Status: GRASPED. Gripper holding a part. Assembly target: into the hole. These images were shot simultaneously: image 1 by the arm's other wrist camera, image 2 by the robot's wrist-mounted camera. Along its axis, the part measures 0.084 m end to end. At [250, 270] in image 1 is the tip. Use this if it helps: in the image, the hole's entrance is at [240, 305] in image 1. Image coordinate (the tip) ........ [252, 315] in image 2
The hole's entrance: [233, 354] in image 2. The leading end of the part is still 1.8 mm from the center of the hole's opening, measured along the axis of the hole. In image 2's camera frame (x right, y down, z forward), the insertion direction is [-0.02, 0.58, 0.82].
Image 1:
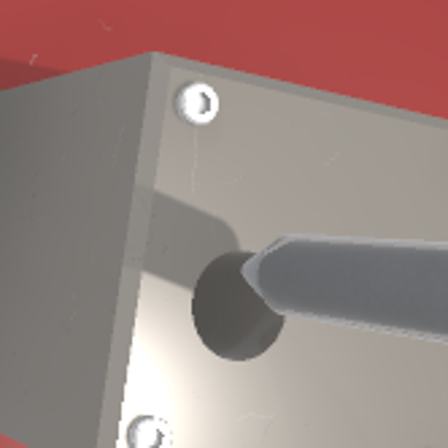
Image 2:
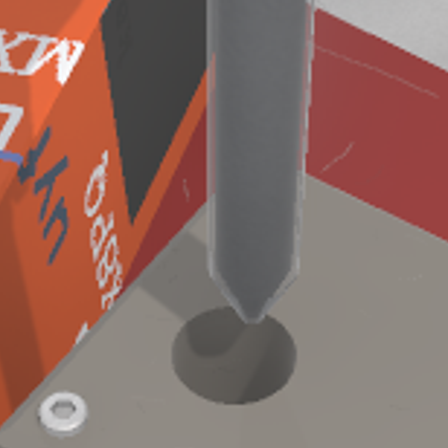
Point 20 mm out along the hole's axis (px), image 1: [351, 320]
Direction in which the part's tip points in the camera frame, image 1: [-0.31, -0.02, 0.95]
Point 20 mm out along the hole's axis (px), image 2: [237, 225]
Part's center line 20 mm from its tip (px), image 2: [255, 186]
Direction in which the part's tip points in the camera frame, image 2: [-0.01, 0.56, 0.83]
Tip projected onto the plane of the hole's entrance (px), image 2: [251, 326]
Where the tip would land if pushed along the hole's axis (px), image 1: [241, 269]

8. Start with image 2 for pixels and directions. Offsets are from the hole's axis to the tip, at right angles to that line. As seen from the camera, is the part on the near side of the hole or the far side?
far

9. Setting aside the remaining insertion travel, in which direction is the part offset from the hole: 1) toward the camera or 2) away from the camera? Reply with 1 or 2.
2

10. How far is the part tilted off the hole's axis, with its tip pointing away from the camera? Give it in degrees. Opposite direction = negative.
1

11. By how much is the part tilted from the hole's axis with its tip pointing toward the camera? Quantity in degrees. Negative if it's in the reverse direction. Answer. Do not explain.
-1

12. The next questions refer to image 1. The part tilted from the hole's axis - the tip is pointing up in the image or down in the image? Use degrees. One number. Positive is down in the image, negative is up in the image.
-1

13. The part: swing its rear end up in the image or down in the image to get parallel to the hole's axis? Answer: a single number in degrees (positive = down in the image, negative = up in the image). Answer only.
-1
